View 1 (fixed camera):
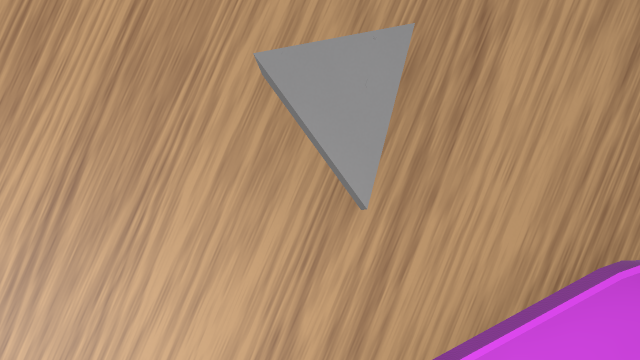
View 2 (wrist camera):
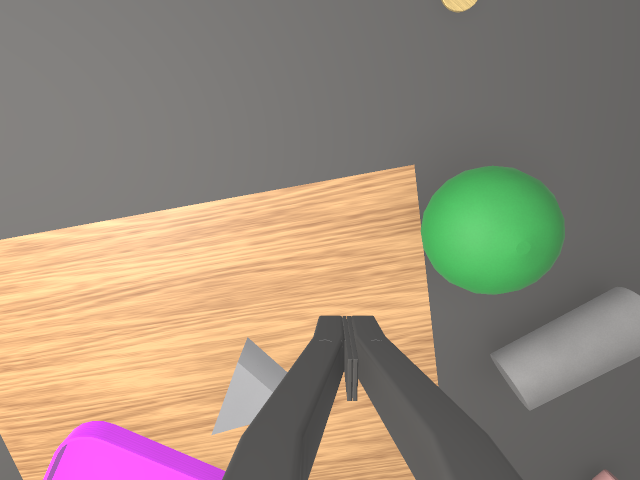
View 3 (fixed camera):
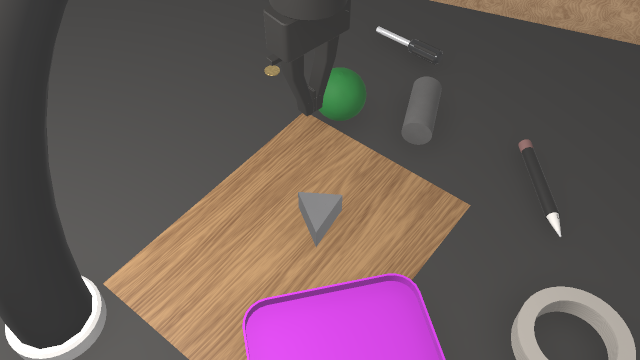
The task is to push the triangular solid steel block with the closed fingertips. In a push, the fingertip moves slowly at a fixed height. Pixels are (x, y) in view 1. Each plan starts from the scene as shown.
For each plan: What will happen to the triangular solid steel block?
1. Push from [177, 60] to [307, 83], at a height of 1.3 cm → It slides, and turns clockwise by about 15° (seen from above).
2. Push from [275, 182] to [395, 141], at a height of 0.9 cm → It slides, and turns counterclockwise by about 50° (seen from above).
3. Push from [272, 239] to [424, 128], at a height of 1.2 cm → It slides, and turns counterclockwise by about 70° (seen from above).
